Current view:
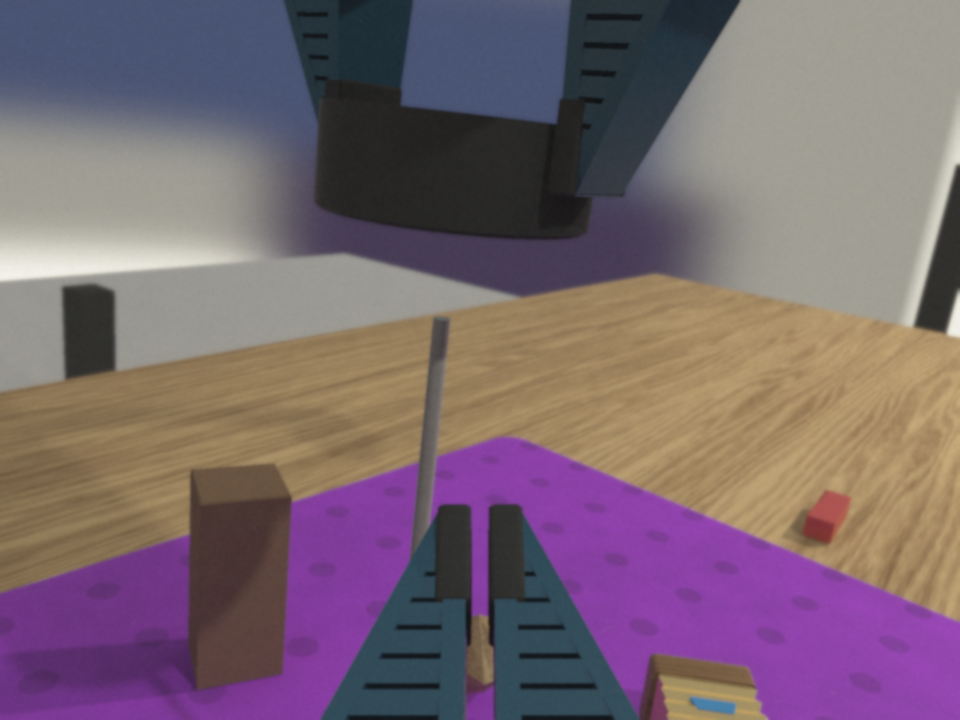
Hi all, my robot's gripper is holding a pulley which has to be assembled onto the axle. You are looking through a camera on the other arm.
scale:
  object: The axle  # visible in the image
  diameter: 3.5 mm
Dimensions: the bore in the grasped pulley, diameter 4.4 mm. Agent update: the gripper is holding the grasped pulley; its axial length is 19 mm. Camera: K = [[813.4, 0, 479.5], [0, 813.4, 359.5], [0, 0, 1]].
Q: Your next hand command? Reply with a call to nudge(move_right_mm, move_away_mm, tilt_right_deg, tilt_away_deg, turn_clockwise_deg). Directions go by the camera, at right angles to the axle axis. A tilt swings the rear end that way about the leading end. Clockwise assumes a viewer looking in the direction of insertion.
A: nudge(0.0, 0.0, 0, 0, 0)
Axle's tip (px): (441, 318)
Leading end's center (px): (452, 217)
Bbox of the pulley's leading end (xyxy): [314, 198, 587, 240]
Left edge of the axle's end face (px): (433, 317)
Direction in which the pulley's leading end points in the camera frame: [-0.11, 0.96, 0.27]
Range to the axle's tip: 16.2 cm
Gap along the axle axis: 20.0 mm
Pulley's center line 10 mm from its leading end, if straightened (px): (457, 164)
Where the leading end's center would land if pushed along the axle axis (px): (441, 318)
